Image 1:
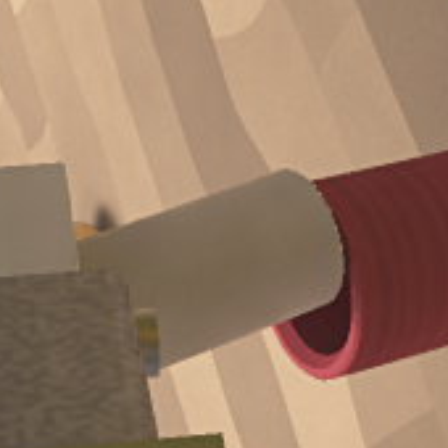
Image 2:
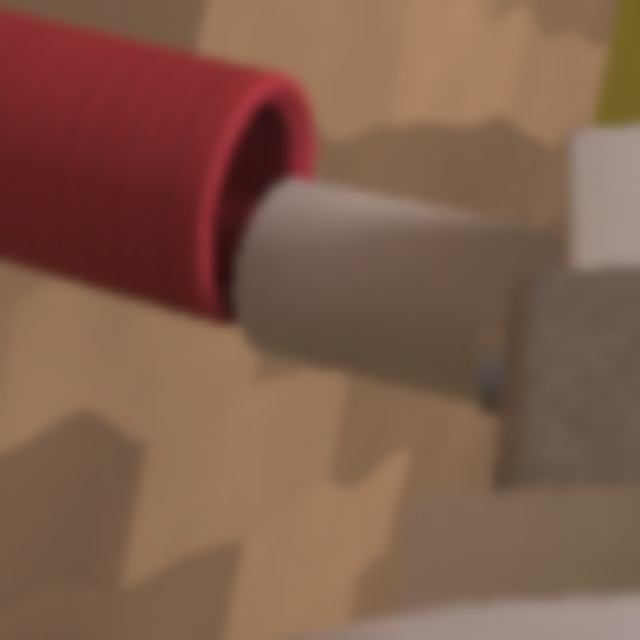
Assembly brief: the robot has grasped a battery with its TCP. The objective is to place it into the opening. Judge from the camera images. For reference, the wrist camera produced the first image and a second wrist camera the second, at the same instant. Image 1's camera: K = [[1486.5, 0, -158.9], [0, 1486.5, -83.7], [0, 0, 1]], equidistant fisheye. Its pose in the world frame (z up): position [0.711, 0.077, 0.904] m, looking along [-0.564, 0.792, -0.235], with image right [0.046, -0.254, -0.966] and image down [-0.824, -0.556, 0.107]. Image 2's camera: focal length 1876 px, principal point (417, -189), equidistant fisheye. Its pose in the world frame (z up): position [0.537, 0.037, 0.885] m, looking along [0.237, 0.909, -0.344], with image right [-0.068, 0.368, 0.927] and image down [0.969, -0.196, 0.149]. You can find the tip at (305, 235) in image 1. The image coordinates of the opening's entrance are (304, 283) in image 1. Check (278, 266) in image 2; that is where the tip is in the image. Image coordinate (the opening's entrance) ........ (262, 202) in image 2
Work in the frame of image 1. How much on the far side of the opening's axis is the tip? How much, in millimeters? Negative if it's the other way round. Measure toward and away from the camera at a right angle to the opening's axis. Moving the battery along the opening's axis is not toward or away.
-4.0
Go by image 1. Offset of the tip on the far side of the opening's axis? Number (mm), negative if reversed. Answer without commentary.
-4.0
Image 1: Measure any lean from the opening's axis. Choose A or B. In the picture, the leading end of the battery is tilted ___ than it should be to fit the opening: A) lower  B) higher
B
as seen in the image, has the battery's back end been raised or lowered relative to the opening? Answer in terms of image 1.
it's been lowered.
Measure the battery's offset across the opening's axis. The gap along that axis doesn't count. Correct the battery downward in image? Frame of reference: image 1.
Yes
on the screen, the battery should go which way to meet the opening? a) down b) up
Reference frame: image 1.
a
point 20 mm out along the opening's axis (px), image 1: (127, 324)
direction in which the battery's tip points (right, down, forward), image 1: [0.94, -0.23, 0.26]
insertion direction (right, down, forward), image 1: [0.97, -0.11, 0.23]
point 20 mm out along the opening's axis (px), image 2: (504, 260)
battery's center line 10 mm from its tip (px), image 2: (389, 291)
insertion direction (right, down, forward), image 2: [-0.93, -0.15, 0.34]
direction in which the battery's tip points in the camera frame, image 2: [-0.89, -0.08, 0.45]
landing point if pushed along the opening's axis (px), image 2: (267, 263)
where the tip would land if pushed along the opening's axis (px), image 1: (313, 233)
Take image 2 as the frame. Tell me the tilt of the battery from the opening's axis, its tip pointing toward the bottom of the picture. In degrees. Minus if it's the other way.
2
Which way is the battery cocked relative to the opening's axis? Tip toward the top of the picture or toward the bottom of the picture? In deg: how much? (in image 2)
2 deg down
